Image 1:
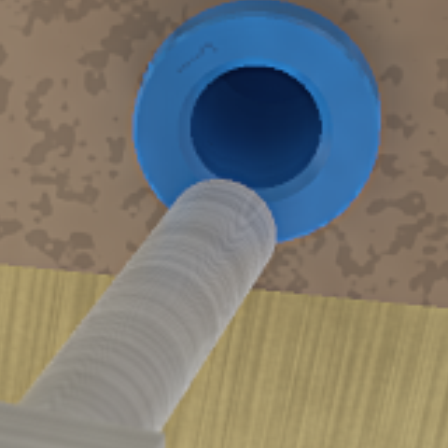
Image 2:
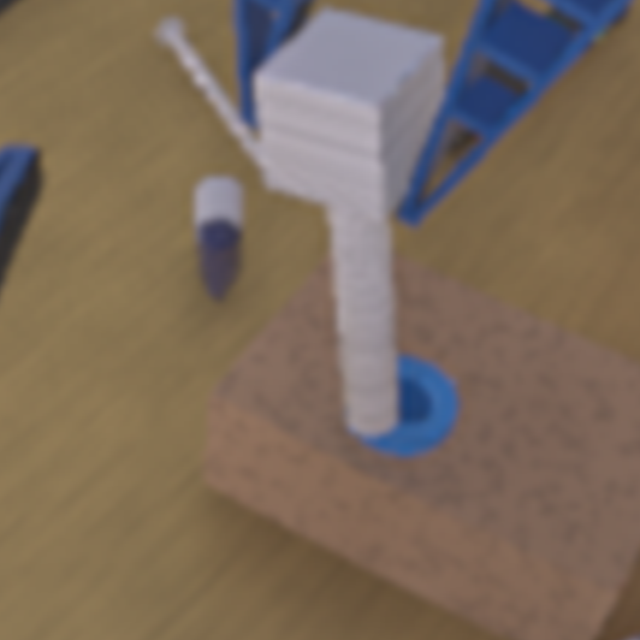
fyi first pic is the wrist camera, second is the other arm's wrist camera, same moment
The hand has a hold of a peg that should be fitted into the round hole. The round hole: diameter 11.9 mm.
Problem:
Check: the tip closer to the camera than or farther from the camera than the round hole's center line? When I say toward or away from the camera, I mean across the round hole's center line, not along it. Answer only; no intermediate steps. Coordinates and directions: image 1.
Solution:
Farther
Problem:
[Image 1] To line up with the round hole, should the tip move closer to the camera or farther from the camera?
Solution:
Closer
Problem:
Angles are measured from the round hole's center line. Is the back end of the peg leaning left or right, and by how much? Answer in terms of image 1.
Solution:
Left, 10°
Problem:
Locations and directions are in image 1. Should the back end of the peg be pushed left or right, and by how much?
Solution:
Right, 10°
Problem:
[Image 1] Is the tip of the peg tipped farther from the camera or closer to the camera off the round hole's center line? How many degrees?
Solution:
2° closer
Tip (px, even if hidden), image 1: (225, 226)
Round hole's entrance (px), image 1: (254, 131)
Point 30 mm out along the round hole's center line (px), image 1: (230, 255)
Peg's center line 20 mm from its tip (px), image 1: (166, 309)
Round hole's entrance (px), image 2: (402, 396)
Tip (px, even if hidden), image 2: (372, 420)
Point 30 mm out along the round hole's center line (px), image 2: (424, 292)
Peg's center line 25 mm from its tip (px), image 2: (366, 326)
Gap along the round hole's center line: 1 mm
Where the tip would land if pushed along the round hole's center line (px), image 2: (372, 422)
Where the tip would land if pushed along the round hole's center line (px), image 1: (225, 223)
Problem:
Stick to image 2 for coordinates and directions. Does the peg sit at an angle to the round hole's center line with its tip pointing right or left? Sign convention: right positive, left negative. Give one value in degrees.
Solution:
10
